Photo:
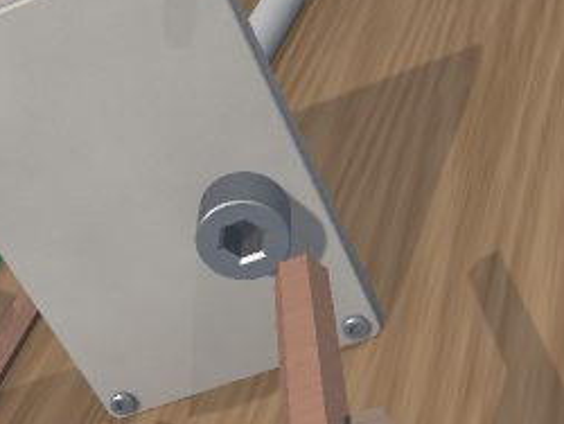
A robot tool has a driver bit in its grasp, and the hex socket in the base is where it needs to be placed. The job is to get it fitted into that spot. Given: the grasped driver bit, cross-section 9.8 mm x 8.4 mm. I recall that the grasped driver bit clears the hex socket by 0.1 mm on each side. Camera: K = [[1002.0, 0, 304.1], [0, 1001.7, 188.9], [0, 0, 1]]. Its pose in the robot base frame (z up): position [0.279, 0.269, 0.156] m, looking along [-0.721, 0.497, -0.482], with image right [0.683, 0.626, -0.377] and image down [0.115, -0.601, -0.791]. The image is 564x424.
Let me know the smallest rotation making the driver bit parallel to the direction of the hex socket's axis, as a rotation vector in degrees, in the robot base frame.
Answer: [1, 1, -3]
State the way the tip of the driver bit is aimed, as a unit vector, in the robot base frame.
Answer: [-0.73, 0.68, -0.03]
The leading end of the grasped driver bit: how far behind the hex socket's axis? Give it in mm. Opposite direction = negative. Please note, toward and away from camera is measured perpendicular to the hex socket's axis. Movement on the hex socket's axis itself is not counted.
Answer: -21
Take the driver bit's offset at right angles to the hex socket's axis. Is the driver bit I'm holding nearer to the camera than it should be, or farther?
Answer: It's nearer than it should be.
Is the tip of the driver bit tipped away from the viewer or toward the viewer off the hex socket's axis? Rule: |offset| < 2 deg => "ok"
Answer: Away
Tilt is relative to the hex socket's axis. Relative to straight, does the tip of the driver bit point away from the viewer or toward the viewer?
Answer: away
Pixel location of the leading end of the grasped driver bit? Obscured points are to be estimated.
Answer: (300, 275)
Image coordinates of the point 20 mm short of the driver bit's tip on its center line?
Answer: (308, 346)
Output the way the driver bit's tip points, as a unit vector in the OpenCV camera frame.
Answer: [-0.06, -0.47, 0.88]
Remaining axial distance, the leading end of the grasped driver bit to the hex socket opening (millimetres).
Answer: 42 mm
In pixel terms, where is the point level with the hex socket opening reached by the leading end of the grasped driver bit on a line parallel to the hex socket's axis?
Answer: (298, 158)
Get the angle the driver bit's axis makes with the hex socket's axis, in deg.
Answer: 4
